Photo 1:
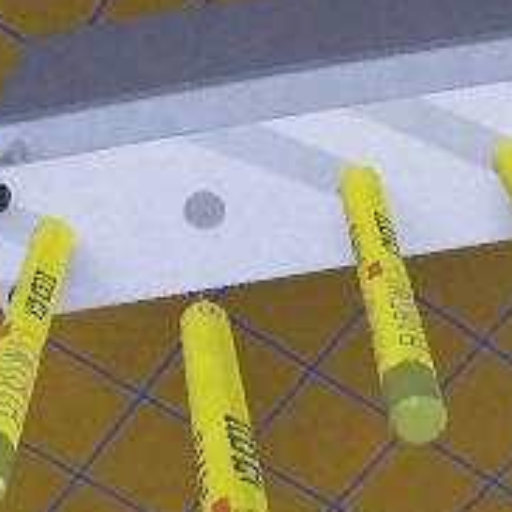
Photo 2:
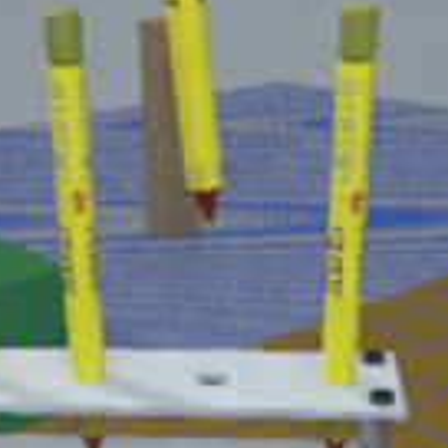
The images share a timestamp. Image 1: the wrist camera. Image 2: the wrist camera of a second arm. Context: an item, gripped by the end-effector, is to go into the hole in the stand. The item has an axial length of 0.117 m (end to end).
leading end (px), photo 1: (200, 296)
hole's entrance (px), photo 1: (204, 210)
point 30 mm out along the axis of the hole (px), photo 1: (201, 274)
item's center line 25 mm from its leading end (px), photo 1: (210, 358)
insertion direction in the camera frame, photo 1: [0.00, -0.46, 0.89]
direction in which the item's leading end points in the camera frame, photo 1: [-0.09, -0.40, 0.91]
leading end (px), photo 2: (211, 232)
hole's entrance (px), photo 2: (212, 378)
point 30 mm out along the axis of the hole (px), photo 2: (211, 268)
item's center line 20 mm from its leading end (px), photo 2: (201, 150)
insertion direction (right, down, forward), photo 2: [0.02, 0.88, 0.47]
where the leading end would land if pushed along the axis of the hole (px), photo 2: (212, 378)
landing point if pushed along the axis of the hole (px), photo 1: (204, 210)
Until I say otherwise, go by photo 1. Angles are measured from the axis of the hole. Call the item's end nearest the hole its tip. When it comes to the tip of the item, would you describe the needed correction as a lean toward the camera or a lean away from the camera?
Toward
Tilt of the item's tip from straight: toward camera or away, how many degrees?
Away, 4°
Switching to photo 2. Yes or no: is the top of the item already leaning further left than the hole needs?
yes
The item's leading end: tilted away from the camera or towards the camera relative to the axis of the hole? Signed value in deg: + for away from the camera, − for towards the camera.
3
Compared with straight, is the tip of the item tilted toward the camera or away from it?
The tip is tilted 3° away from the camera.
